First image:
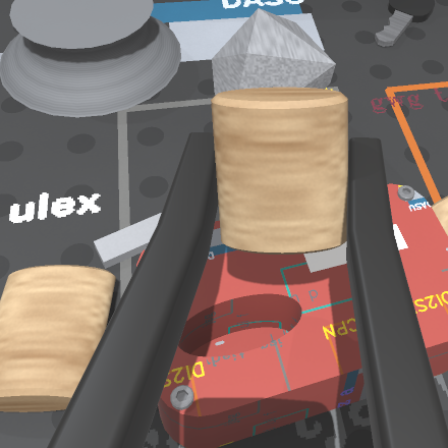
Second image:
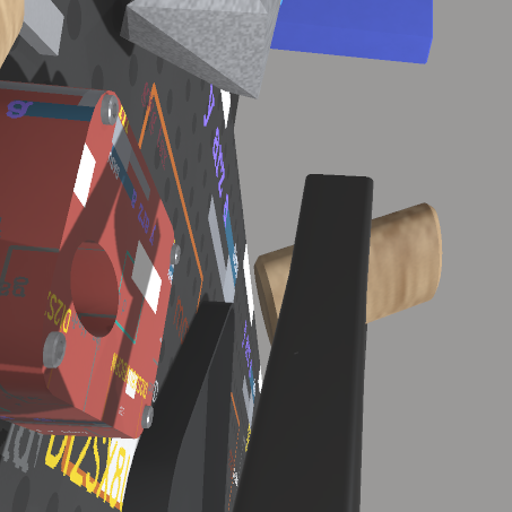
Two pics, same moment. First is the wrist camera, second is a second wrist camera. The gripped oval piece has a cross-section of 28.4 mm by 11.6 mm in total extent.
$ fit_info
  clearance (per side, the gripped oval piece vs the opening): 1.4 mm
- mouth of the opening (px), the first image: x=240, y=324
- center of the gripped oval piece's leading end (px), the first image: x=284, y=243
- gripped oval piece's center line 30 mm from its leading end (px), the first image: x=280, y=117
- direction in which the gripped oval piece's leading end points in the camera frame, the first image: [0.01, 0.95, 0.32]
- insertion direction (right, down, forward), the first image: [-0.10, 0.73, 0.67]
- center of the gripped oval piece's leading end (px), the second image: x=264, y=309
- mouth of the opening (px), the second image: x=97, y=290
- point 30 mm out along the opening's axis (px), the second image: x=273, y=302
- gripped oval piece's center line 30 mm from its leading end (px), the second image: x=408, y=260
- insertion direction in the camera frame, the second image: [-0.99, -0.08, -0.10]
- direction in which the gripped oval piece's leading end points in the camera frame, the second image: [-0.91, 0.28, -0.30]
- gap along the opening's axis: 27.9 mm
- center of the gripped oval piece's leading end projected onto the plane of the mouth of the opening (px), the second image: x=112, y=299
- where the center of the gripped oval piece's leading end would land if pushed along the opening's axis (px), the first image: x=279, y=308
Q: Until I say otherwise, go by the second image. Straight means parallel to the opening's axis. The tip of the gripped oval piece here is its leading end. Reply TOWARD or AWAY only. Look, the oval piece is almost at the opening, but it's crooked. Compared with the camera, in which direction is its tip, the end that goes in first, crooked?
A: TOWARD
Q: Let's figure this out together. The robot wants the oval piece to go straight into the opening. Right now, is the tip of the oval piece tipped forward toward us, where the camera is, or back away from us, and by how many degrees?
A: Forward toward us, 10 degrees.
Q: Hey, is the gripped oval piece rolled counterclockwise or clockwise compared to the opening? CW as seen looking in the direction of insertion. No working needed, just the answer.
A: clockwise
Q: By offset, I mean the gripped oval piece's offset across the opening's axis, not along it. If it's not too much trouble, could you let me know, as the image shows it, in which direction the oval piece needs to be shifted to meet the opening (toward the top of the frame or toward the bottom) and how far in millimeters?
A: Toward the top of the frame, 1.4 mm
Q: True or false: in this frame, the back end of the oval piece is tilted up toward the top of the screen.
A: True
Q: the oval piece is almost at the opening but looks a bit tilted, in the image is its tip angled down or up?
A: its tip is angled down.
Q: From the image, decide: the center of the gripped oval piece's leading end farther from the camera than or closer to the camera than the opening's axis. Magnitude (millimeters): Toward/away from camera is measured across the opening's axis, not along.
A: farther, 10.3 mm
